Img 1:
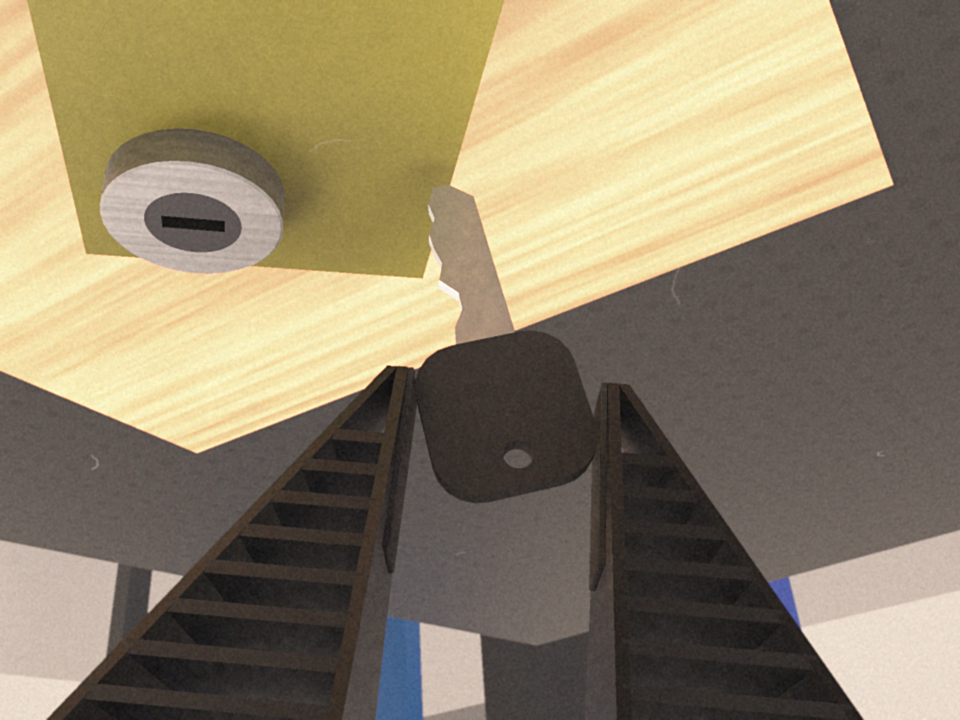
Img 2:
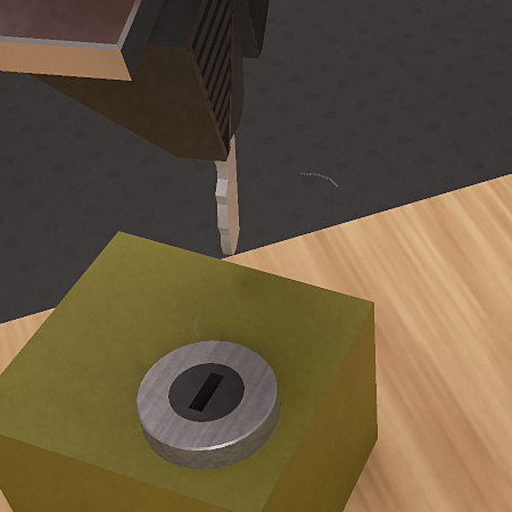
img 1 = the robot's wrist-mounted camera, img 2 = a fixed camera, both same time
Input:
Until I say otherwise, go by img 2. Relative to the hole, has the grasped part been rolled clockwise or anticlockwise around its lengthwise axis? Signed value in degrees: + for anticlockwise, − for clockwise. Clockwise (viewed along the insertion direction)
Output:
12
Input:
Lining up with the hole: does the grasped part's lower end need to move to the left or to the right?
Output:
Left
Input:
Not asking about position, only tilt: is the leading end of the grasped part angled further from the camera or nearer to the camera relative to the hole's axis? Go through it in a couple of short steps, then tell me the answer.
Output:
Leading end at (229, 251)
20 mm back along its center line: (225, 173)
If it were straight, that would be at (217, 182)
The difference has a component of 8.8 px further from the camera
At about 3.06 px/mm, that's 8.8 / 3.06 = 2.9 mm
Its back end leans asin(2.9 / 20) = 8° that way, so its leading end points nearer to the camera
Final answer: Nearer
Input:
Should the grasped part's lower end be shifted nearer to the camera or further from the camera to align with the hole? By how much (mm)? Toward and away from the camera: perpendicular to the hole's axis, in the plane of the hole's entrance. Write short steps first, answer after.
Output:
Img 2: leading end at (229, 251), hole at (206, 391)
Img 1: leading end at (441, 190), hole at (193, 223)
Let g be the gap along the axis, d the offset away from img 2's camera, and s the offset to the right in img 2
s ≈ 10.6 mm
In img 2 it looks 29.7 mm out along the axis: 0.64 g + 0.77 d - 0.03 s = 29.7
In img 1 it looks -10.5 mm out along the axis: 0.79 g - 0.41 d + 0.46 s = -10.5
Solving: g = 0.5 mm, d = 38.5 mm
Final answer: 38.5 mm nearer
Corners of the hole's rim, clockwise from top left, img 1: (160, 215), (224, 220), (225, 232), (162, 226)
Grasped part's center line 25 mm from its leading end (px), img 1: (479, 325)
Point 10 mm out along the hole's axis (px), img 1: (187, 274)
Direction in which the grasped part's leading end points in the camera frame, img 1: [-0.24, -0.86, 0.45]
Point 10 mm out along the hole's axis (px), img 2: (198, 359)
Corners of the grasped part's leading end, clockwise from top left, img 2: (226, 247), (236, 248), (233, 255), (223, 253)
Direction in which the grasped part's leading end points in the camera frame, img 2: [-0.09, 0.76, 0.65]
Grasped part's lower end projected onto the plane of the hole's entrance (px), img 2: (230, 252)
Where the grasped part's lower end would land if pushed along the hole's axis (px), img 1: (440, 188)
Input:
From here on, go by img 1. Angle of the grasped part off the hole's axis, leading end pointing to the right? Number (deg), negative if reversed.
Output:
-10
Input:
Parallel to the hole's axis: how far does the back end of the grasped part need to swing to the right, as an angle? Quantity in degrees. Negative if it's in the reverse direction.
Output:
-10
